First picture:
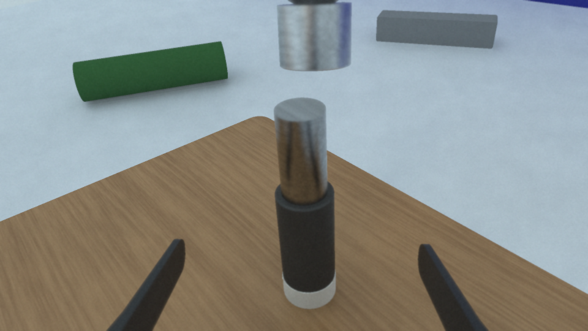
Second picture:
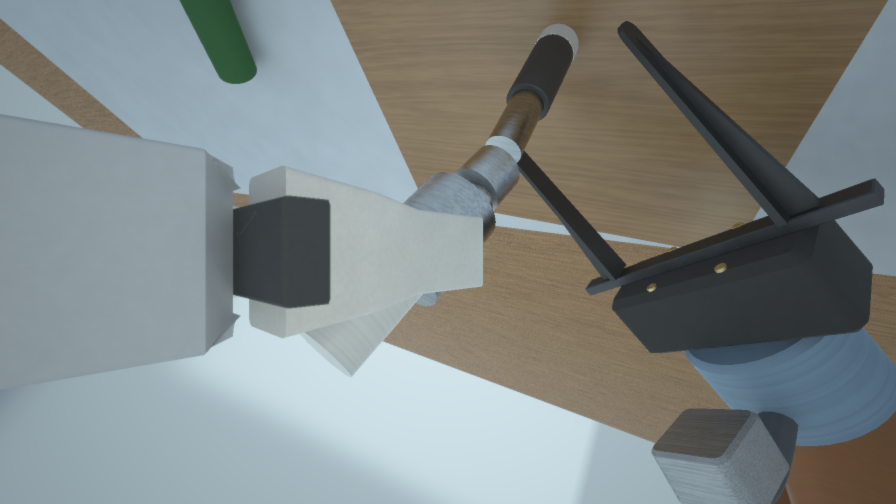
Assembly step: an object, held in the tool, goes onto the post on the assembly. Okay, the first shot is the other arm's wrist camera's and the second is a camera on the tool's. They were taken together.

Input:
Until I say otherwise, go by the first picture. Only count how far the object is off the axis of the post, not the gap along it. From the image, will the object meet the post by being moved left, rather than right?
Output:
Yes
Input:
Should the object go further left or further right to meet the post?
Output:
left
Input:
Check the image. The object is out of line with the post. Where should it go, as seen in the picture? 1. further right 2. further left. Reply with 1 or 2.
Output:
2
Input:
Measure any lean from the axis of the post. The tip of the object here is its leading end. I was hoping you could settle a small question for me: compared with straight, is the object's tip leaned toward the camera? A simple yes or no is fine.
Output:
Yes
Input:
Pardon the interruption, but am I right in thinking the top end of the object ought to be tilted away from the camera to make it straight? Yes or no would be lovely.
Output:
No
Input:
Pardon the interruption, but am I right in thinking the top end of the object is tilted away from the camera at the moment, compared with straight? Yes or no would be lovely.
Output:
Yes
